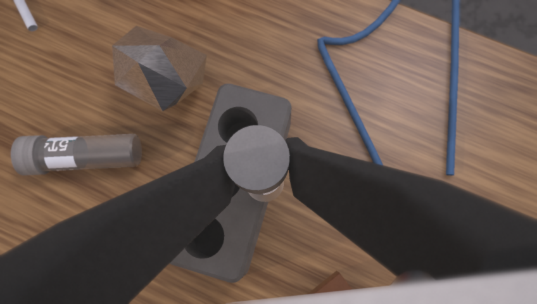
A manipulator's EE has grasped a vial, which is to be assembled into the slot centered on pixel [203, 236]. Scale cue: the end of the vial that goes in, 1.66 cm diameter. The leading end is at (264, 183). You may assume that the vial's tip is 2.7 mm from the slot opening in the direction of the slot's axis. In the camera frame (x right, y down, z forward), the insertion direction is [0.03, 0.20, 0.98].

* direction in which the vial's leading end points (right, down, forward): [0.03, 0.20, 0.98]
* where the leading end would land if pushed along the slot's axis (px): (265, 183)
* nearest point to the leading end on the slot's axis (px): (201, 236)
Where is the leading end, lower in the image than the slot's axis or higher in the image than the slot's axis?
higher
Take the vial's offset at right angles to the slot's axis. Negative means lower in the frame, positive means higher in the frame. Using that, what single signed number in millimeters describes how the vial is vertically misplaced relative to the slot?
+23 mm
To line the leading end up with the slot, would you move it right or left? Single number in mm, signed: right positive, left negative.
-27
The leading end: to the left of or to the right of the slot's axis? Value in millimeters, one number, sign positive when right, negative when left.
+27
